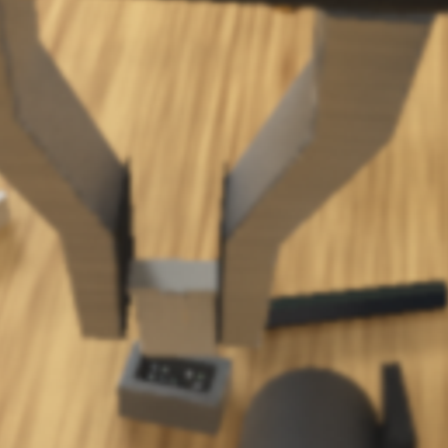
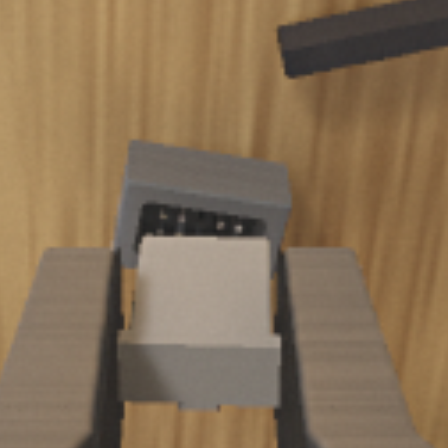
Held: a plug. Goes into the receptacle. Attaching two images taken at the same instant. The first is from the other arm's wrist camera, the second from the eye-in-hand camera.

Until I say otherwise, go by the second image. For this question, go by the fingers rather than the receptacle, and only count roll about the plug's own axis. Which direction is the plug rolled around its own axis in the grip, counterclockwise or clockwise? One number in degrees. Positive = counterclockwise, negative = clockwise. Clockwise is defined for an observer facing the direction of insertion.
0
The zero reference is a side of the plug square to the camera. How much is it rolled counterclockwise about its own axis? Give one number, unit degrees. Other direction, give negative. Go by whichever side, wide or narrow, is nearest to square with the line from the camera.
3
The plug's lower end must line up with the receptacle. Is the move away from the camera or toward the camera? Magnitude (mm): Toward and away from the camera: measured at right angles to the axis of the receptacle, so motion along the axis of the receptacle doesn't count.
2 mm away
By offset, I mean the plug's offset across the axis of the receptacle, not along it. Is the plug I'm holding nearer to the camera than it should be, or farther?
It's nearer than it should be.
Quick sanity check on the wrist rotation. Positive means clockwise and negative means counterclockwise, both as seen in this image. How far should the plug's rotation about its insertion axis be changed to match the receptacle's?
10°
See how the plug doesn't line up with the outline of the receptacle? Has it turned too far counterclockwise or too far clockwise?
counterclockwise
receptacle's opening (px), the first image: (175, 371)
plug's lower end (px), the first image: (179, 343)
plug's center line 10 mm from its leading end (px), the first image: (176, 308)
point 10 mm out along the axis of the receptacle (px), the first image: (175, 338)
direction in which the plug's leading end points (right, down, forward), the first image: [-0.01, 0.60, 0.80]
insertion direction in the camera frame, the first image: [-0.05, 0.60, 0.80]
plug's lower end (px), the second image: (205, 261)
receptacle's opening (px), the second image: (199, 237)
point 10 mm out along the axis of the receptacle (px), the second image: (199, 287)
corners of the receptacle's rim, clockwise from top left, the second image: (142, 201), (268, 220), (255, 272), (132, 254)
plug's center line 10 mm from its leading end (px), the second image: (202, 316)
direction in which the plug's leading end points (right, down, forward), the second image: [0.04, -0.40, 0.92]
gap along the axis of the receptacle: 7 mm
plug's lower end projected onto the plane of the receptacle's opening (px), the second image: (205, 226)
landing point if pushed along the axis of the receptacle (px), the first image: (180, 366)
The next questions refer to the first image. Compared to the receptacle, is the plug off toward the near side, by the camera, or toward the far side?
Toward the far side, 2 mm.
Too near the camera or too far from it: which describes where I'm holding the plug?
Too far from it.
